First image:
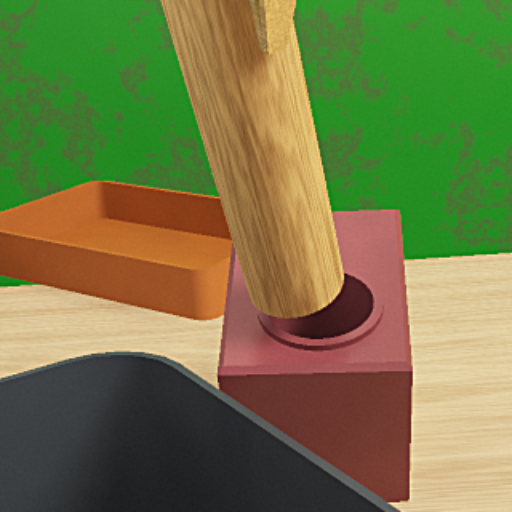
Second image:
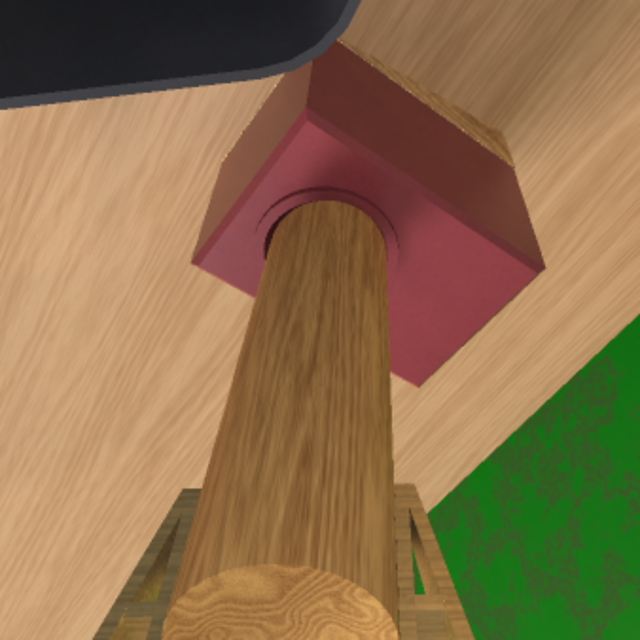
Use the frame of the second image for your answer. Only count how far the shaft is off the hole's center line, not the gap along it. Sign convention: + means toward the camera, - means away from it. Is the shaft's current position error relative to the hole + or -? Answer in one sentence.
The error is +.

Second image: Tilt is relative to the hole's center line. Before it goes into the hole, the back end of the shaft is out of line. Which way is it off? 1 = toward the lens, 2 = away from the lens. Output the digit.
1
